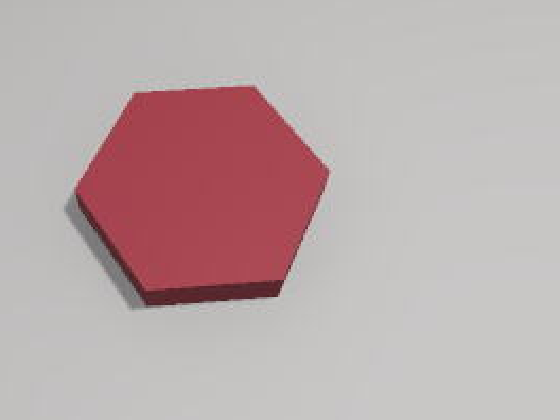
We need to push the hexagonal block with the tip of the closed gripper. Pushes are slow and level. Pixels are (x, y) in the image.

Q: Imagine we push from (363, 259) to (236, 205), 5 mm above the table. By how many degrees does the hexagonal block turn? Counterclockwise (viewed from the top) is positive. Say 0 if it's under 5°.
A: 0
